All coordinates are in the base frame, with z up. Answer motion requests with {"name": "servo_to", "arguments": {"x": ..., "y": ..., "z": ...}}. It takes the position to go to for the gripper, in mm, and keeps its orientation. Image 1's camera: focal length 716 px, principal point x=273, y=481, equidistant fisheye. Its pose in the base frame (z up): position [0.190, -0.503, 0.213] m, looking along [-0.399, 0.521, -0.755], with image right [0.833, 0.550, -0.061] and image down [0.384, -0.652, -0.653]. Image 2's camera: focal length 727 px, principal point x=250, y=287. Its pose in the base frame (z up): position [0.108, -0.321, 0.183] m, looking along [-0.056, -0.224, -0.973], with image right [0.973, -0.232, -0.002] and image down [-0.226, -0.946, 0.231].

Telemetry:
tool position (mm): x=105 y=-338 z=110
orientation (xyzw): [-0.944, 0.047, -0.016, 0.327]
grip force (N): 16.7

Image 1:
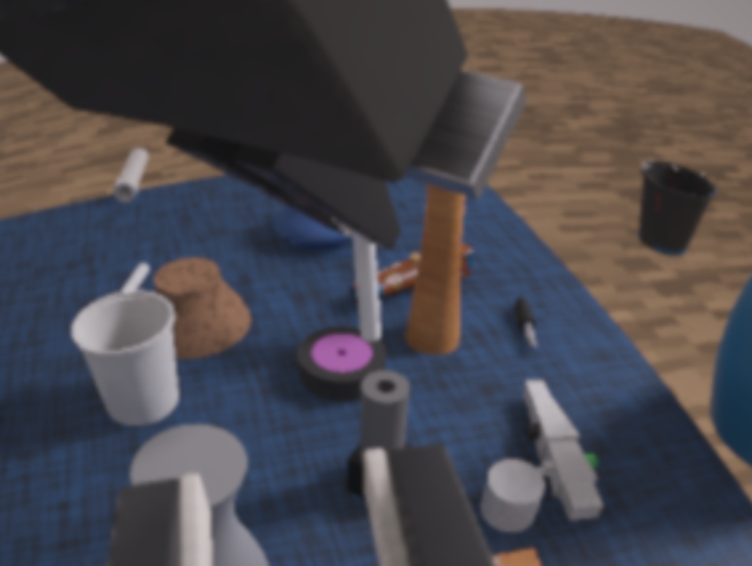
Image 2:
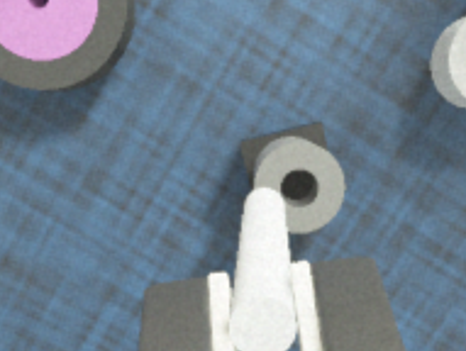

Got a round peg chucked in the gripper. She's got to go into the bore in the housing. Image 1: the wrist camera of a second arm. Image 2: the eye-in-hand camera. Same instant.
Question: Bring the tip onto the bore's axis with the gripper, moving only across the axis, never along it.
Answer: {"name": "servo_to", "arguments": {"x": 112, "y": -338, "z": 110}}

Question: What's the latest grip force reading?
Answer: 16.7 N
